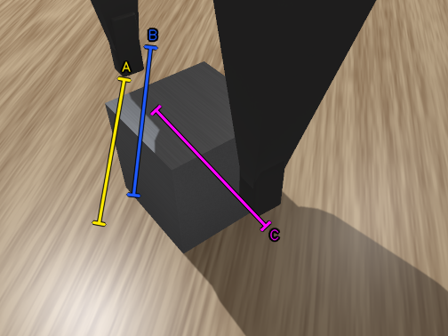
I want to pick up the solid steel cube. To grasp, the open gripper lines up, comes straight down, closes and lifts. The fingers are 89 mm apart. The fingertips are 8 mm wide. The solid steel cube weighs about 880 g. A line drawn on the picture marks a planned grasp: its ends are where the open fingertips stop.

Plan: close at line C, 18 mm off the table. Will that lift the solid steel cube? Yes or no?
Yes
